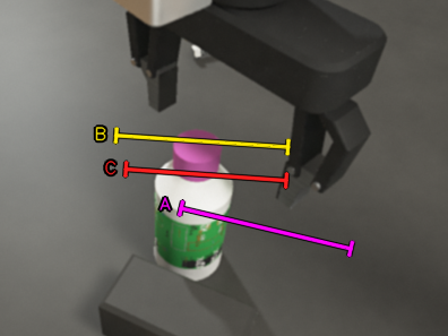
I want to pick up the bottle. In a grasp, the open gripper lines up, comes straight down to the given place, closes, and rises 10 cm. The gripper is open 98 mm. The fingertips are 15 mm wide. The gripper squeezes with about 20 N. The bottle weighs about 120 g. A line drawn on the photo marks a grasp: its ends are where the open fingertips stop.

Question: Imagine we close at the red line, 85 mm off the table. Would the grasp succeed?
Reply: Yes.
